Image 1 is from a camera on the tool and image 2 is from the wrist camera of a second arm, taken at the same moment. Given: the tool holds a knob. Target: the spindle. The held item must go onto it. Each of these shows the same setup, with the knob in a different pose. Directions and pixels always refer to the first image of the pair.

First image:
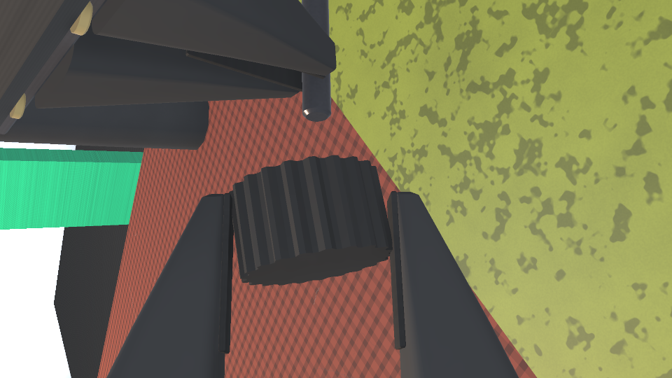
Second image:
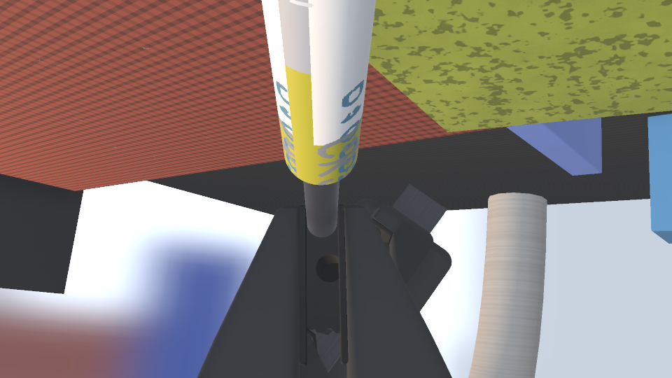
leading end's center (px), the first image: (303, 185)
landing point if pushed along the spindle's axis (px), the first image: (303, 107)
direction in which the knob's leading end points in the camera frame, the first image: [-0.18, -0.93, 0.30]

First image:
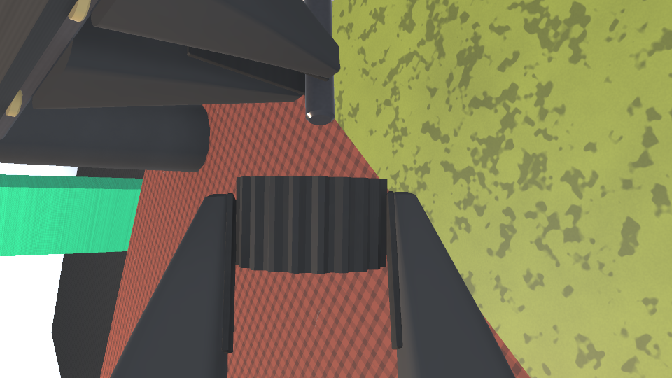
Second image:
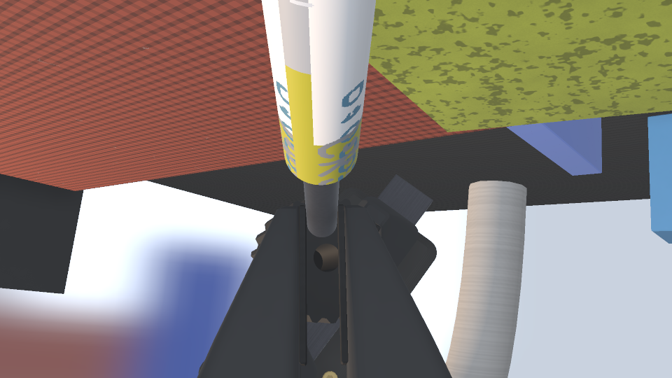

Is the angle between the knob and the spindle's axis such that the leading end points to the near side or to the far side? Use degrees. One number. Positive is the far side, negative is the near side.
-20
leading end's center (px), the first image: (312, 178)
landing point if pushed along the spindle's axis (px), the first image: (311, 113)
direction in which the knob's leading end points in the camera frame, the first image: [0.01, -1.00, 0.01]

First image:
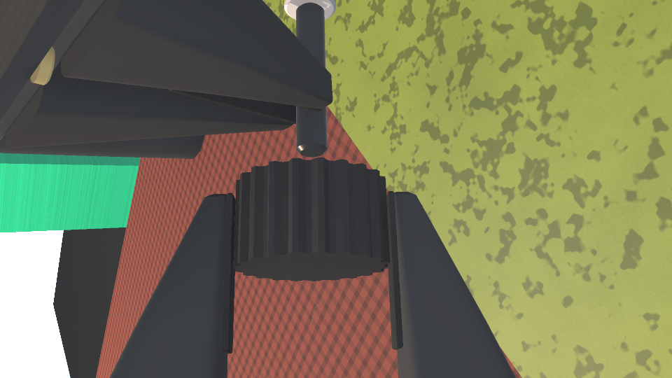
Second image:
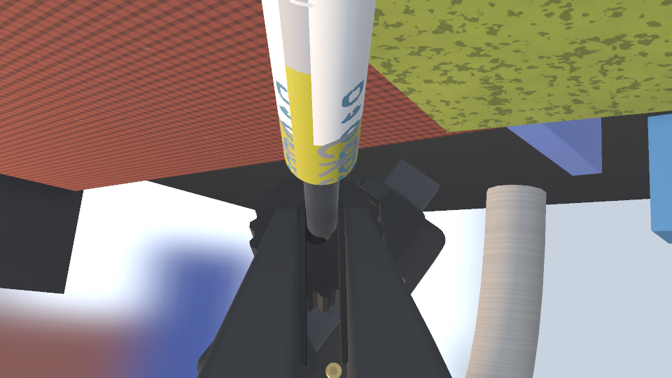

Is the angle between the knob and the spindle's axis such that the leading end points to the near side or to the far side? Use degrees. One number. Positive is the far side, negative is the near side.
0
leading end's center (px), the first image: (311, 184)
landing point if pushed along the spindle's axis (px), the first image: (311, 155)
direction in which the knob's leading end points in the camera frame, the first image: [-0.03, -0.95, 0.31]

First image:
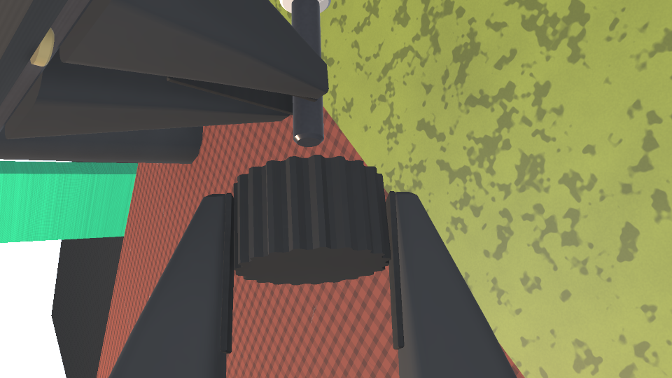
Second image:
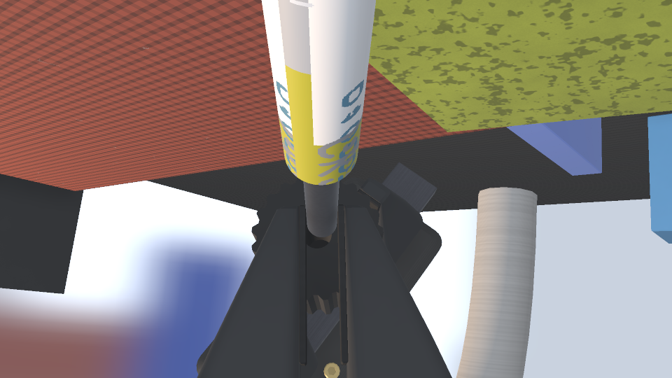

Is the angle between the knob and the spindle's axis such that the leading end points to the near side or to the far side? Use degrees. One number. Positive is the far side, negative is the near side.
2
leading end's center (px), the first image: (309, 185)
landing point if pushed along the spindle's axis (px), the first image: (308, 145)
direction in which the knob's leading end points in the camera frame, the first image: [-0.07, -0.93, 0.36]
